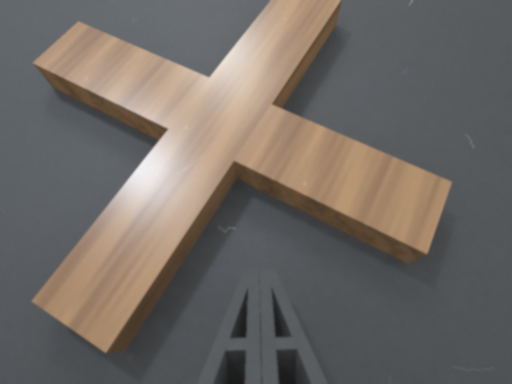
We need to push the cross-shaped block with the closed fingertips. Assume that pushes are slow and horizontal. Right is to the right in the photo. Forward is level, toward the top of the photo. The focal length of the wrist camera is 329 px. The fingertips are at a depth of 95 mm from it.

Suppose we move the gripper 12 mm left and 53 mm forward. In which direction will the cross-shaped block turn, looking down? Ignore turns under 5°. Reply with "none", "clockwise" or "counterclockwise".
none

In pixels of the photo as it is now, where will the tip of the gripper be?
(224, 132)

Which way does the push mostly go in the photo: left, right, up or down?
up

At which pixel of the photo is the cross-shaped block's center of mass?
(222, 127)

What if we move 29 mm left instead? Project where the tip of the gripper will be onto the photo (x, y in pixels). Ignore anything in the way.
(158, 287)

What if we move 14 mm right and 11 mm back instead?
(310, 327)

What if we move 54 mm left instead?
(73, 287)
